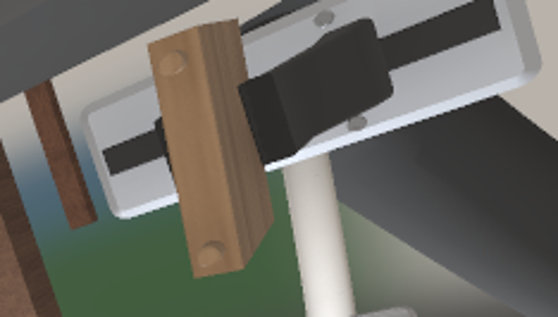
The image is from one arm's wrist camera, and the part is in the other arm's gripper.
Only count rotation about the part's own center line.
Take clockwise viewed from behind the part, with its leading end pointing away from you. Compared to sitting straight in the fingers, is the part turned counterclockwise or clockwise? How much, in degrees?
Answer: 6 degrees counterclockwise
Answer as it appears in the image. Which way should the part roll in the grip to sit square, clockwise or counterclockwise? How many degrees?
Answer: 6 degrees counterclockwise
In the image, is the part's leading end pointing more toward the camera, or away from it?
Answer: toward
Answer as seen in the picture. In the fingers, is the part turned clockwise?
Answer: yes
